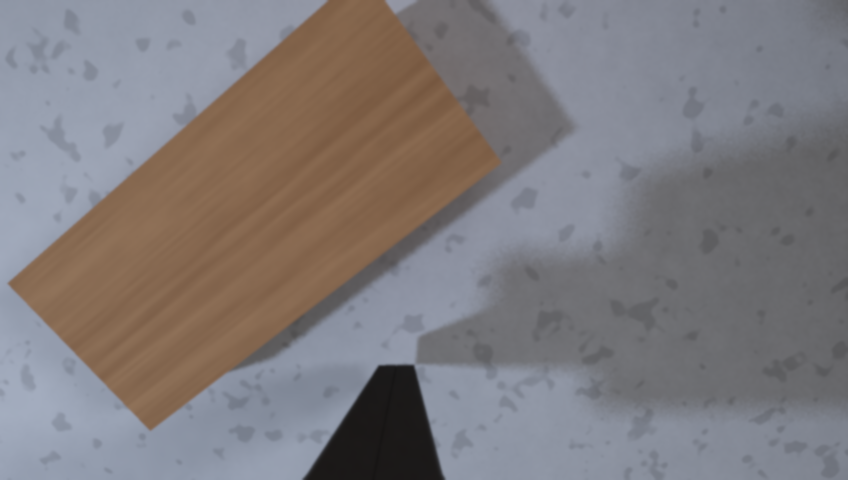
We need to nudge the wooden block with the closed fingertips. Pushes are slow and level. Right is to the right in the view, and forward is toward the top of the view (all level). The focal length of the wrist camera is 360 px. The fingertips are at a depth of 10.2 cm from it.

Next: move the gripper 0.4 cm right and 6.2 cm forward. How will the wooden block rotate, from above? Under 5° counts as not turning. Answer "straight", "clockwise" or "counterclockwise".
counterclockwise
